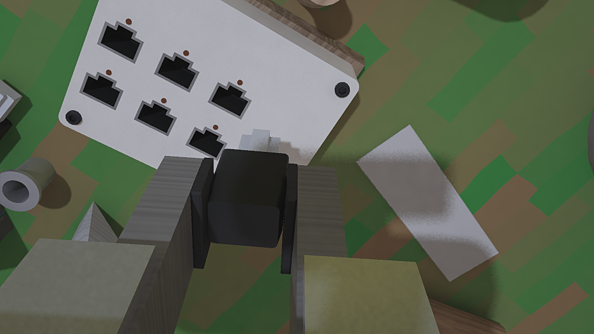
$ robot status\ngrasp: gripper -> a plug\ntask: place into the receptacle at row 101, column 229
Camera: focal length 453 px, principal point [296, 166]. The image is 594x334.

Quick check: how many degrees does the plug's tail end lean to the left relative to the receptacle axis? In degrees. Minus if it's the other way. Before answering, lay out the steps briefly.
Tip at [261, 144]
30 mm back along its center line: [248, 203]
If it were straight, that would be at [251, 198]
The difference has a component of 2.0 px to the left
At about 4.0 px/mm, that's 2.0 / 4.0 = 0.5 mm
Its tail end leans asin(0.5 / 30) = 1° that way, so its tip points to the right
Final answer: 1
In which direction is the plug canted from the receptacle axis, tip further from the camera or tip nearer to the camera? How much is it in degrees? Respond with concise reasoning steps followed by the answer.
If it were straight, the plug would be seen about 27° from end-on
It's seen about 30° from end-on
Its tail end leans 30 - 27 = 3° further from the camera, so its tip points nearer to the camera
Final answer: nearer, 3 degrees
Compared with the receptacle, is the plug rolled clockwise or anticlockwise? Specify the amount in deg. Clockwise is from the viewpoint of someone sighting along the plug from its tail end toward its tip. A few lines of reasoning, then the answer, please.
Across its tip, its midline runs from [242, 143] to [279, 146]
Matched to the receptacle, that would run from [244, 136] to [277, 153]
So it's rolled about 26° anticlockwise
Final answer: anticlockwise, 26 degrees
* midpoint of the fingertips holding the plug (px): [249, 196]
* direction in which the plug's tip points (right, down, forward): [0.04, -0.53, 0.84]
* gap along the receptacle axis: 34.5 mm
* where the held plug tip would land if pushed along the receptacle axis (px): [268, 103]
